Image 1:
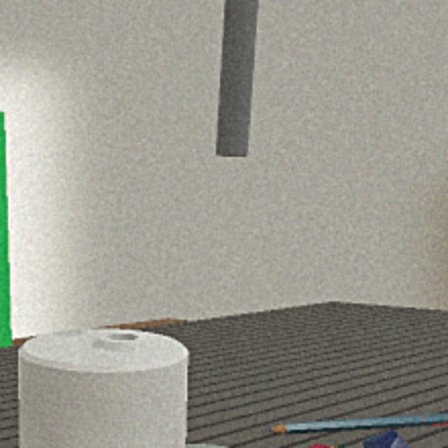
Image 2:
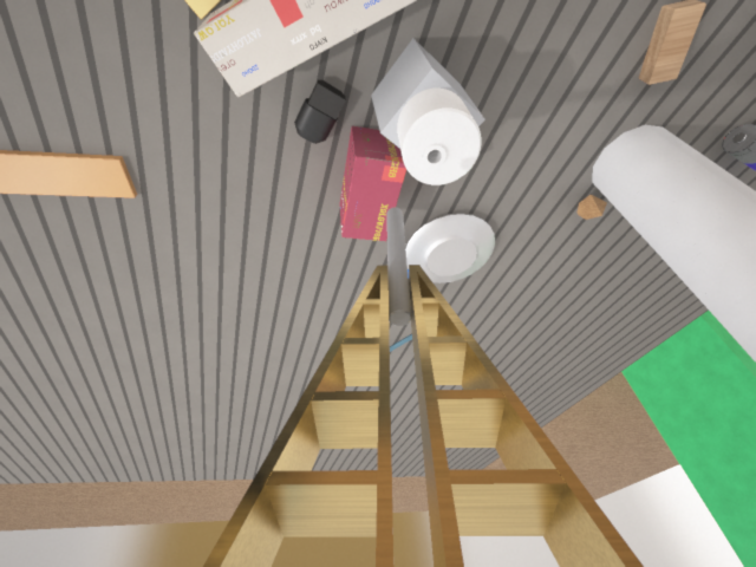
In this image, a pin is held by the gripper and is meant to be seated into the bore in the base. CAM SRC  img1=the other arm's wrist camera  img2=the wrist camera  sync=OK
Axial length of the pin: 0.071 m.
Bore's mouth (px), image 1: (122, 336)
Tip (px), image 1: (231, 155)
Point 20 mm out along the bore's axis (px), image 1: (123, 262)
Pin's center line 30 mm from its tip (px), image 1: (239, 26)
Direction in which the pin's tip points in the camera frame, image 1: [-0.02, 0.96, 0.27]
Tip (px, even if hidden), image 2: (394, 214)
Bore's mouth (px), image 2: (434, 156)
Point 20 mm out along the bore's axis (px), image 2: (440, 173)
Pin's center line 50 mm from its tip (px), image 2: (398, 279)
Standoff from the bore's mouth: 47.8 mm
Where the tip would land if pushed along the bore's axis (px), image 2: (388, 168)
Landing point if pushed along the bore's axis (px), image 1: (224, 345)
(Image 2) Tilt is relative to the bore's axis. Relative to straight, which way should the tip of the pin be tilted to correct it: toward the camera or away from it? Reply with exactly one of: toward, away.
toward
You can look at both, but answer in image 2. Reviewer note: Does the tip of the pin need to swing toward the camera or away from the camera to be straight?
The tip needs to swing 4.1° toward the camera.
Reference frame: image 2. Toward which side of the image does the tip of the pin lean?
Right
